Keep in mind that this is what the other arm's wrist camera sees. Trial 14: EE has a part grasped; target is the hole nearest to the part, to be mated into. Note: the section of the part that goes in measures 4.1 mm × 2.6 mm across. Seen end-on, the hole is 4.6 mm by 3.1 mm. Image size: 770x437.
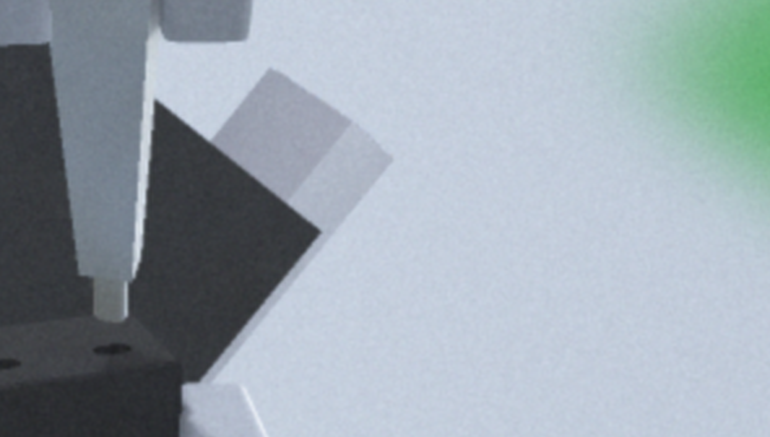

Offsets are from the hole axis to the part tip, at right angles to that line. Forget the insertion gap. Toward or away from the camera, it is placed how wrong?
Too far away from the camera

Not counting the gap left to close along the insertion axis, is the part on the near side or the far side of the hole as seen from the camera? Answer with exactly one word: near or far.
far

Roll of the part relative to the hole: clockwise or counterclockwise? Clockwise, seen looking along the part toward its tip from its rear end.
Clockwise

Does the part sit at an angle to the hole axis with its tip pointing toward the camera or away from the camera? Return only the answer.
Away

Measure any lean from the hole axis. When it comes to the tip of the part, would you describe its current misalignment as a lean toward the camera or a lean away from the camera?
Away

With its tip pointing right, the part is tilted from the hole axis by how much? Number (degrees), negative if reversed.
0

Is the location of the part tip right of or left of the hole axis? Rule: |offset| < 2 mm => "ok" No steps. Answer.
ok

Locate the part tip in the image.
(110, 315)

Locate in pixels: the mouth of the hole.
(112, 349)

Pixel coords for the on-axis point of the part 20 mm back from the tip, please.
(108, 182)

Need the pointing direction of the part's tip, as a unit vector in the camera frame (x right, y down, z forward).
[0.05, 0.83, 0.56]

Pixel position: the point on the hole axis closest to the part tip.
(111, 321)

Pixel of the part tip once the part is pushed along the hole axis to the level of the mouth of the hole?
(111, 343)

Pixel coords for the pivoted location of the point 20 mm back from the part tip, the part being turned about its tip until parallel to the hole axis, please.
(106, 154)
